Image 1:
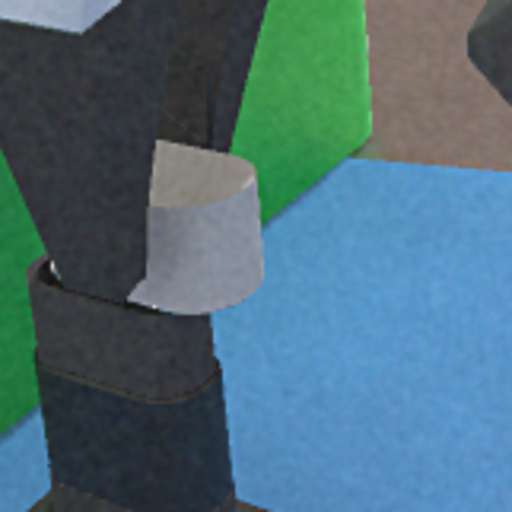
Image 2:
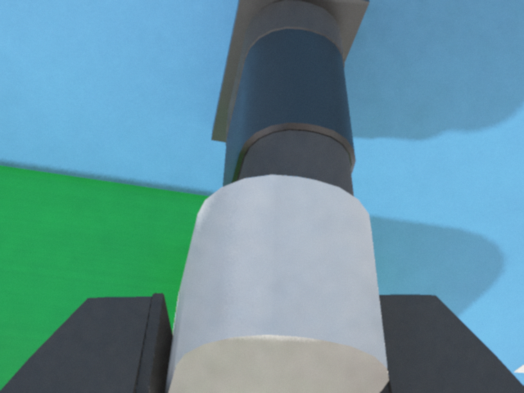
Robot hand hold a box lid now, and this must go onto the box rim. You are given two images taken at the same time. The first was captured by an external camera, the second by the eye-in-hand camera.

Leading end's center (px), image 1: (155, 270)
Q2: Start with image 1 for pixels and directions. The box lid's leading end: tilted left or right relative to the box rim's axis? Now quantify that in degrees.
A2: Left, 1°
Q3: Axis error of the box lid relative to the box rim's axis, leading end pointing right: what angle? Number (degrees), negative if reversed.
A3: -1
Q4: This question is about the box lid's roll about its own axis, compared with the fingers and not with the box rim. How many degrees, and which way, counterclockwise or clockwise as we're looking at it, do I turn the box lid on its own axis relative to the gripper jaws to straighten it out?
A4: 14 degrees counterclockwise
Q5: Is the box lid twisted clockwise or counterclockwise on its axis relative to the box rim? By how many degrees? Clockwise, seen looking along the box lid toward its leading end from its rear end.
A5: Clockwise, 1°
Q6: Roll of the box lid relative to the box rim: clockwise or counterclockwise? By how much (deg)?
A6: Clockwise, 1°
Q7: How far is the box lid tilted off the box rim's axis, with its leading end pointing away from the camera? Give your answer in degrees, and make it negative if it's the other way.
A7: -1
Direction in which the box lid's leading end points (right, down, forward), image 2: [0.03, -0.77, 0.64]
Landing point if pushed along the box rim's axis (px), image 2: (264, 263)
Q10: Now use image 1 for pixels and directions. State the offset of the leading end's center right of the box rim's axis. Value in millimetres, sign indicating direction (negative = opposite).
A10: 6.8
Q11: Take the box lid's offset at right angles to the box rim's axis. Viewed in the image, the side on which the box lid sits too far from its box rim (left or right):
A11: Right
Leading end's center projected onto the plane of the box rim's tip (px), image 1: (156, 274)
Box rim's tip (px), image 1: (115, 277)
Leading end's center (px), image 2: (264, 268)
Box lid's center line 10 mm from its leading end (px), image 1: (149, 215)
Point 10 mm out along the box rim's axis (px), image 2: (282, 355)
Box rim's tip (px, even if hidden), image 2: (281, 287)
